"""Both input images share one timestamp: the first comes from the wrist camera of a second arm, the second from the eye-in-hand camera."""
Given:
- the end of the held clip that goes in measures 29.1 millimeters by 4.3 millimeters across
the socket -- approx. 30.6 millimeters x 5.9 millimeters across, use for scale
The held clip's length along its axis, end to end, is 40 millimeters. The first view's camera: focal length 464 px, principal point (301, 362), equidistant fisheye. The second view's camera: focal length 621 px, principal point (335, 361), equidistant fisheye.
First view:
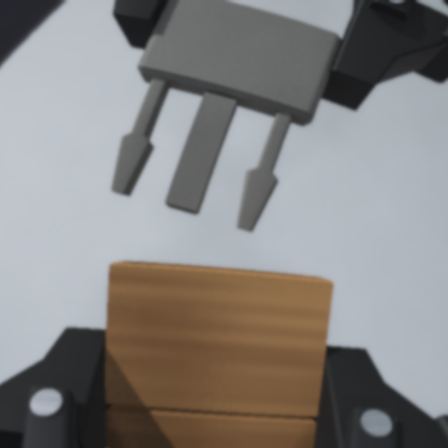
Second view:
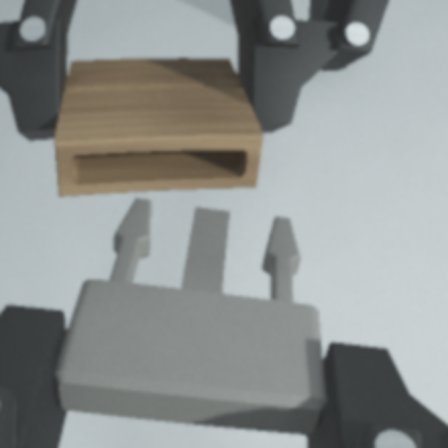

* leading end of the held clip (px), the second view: (211, 217)
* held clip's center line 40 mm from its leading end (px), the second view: (188, 408)
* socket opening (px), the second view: (159, 165)
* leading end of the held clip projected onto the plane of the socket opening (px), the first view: (176, 263)
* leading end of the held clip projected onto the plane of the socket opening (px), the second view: (204, 188)
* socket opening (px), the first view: (222, 268)
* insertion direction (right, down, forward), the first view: [-0.11, 0.97, 0.23]
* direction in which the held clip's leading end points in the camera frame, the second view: [-0.07, -0.73, 0.68]
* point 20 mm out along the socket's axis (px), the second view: (168, 232)
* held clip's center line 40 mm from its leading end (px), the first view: (256, 16)
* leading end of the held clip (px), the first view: (181, 210)

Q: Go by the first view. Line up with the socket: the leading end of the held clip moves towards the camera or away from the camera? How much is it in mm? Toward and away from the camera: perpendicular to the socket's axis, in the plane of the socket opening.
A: towards, 5 mm

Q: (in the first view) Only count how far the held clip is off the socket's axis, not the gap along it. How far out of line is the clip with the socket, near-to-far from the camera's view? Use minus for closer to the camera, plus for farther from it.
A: +5 mm
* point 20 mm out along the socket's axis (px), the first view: (235, 149)

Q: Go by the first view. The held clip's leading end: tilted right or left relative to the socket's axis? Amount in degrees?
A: left, 12°
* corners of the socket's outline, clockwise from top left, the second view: (69, 155), (248, 149), (245, 178), (71, 185)

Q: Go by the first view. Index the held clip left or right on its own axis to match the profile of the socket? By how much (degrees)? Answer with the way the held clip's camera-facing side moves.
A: right, 3°

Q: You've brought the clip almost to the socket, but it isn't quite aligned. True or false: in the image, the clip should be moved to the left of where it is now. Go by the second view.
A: True

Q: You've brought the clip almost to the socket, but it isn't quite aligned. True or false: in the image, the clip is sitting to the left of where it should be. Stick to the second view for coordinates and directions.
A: False
